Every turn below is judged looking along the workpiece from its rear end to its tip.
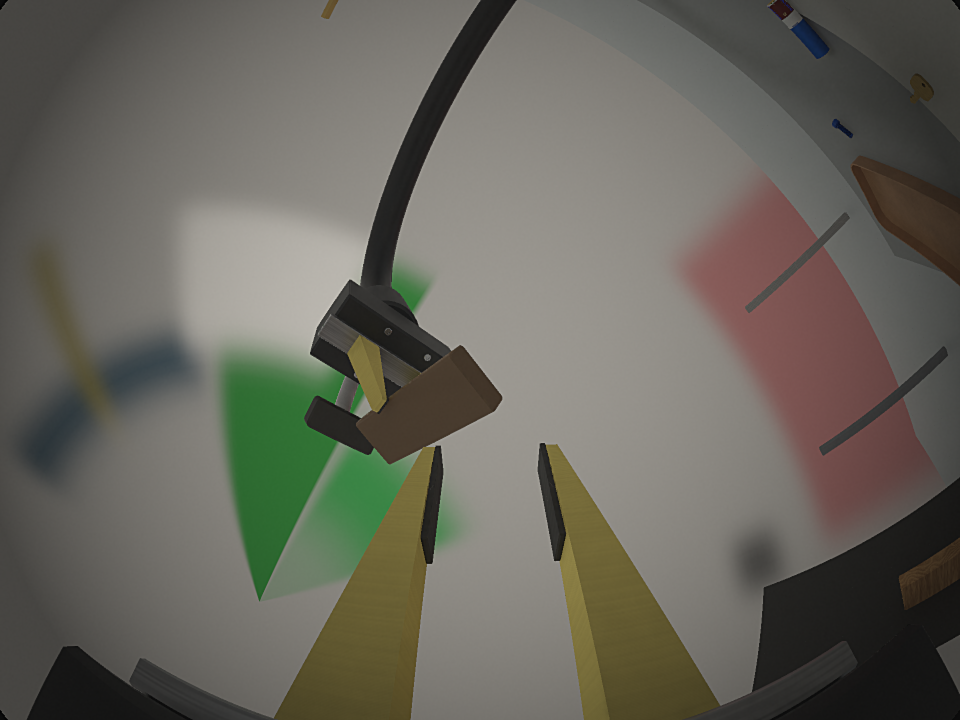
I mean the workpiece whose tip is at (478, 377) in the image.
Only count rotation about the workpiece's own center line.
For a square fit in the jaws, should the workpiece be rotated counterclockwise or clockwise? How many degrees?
Clockwise, 27°

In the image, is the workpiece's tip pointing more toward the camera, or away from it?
Toward

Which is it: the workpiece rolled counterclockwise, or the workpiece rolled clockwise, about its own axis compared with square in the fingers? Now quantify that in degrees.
Counterclockwise, 27°
